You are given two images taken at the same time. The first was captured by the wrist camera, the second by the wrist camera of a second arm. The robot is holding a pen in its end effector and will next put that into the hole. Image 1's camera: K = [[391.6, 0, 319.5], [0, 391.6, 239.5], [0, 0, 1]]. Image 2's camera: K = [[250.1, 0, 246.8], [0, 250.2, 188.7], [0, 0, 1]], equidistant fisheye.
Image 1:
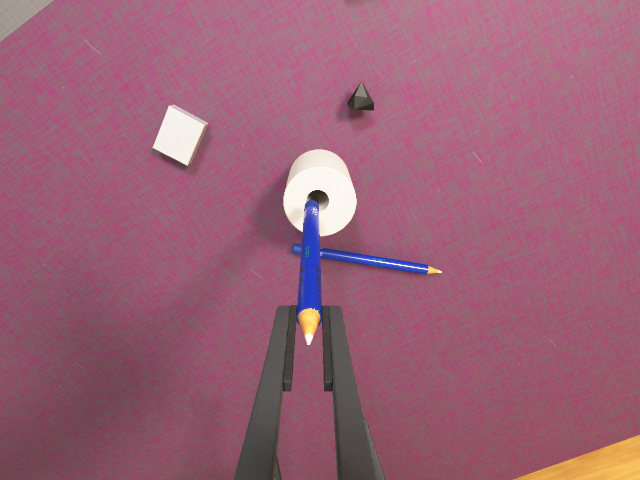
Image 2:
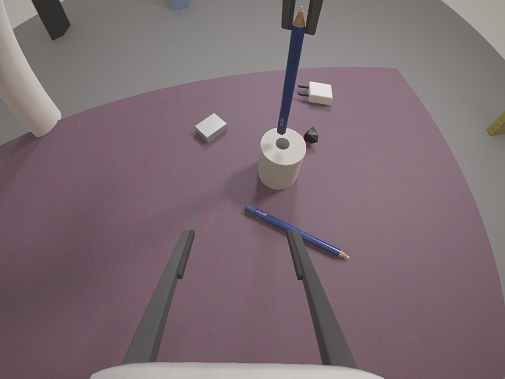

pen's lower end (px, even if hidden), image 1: (311, 206)
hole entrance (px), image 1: (317, 200)
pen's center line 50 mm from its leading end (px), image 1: (310, 237)
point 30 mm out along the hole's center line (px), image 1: (318, 216)
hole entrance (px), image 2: (282, 143)
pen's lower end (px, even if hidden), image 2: (281, 131)
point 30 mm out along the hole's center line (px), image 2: (286, 125)
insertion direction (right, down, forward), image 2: [0.00, 0.42, 0.91]
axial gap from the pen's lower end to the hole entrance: 16.7 mm
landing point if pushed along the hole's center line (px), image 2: (279, 141)
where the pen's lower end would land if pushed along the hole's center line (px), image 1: (311, 198)

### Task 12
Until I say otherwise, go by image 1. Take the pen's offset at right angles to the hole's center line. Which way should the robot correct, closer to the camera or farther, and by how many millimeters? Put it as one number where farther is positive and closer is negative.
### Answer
+1.9 mm

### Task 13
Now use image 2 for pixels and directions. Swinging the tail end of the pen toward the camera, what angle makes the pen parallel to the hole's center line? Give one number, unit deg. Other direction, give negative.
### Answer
0
